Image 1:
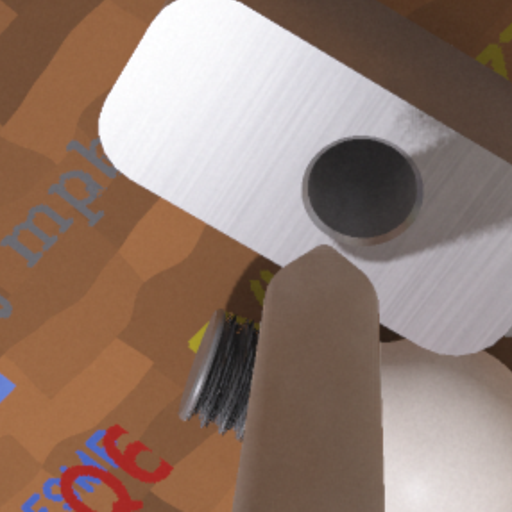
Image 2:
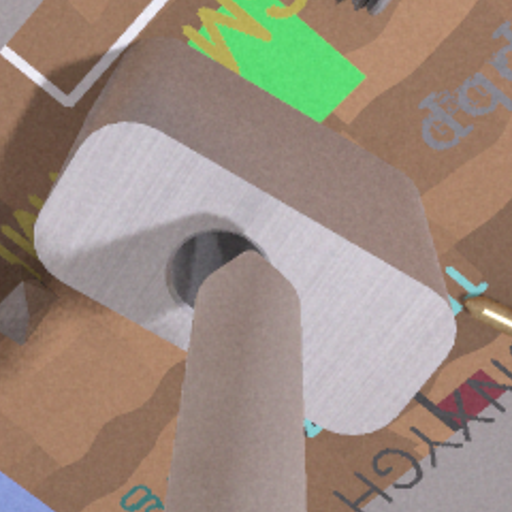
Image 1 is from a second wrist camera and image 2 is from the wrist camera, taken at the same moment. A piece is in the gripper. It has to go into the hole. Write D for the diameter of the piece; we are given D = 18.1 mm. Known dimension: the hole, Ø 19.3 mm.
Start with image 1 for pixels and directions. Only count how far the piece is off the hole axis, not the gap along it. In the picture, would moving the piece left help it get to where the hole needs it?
No
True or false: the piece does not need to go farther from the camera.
True
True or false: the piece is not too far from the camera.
False
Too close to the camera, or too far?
Too far.
